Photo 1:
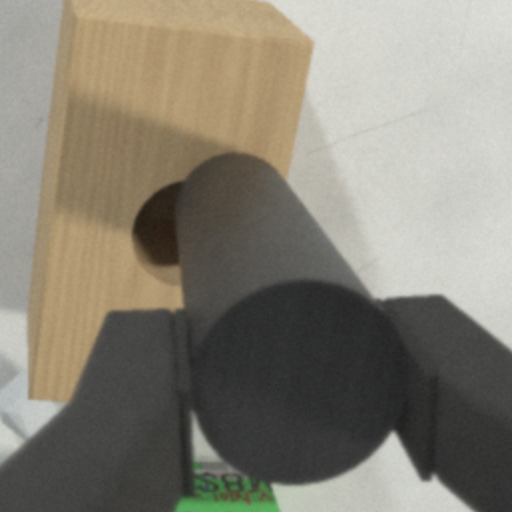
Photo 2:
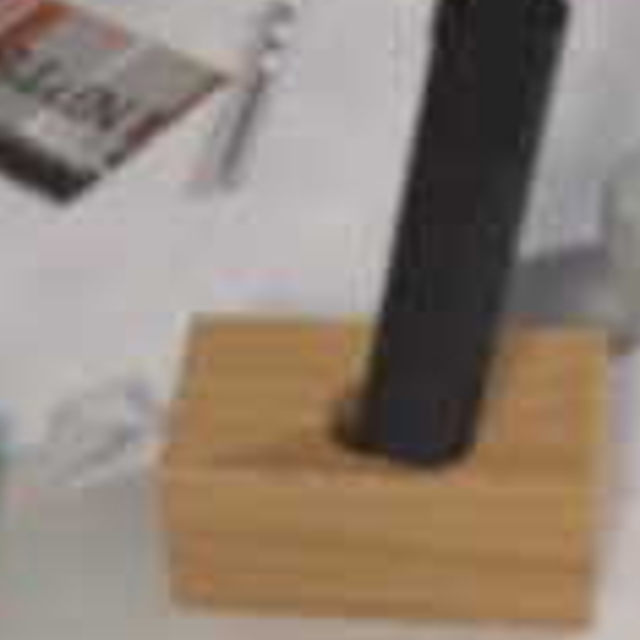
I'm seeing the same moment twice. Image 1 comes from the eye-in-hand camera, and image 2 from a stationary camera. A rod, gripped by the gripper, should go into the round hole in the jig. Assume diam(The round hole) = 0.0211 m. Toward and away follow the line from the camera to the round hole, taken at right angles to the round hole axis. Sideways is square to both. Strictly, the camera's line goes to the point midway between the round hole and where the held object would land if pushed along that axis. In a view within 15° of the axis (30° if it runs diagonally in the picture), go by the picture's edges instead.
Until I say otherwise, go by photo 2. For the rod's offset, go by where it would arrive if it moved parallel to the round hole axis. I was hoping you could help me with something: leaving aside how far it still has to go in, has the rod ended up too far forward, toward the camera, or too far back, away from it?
forward
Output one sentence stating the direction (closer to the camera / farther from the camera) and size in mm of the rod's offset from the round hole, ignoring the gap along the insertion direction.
The rod is 7 mm closer to the camera.
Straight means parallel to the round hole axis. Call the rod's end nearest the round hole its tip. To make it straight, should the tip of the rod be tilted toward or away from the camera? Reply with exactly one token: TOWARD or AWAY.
AWAY
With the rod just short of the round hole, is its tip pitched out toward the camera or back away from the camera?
Out toward the camera
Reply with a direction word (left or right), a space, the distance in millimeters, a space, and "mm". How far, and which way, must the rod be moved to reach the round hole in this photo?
left 5 mm
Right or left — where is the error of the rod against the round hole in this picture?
Right
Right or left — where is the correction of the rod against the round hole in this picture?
Left
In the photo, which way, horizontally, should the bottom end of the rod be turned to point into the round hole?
Right
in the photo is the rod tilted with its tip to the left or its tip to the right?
left
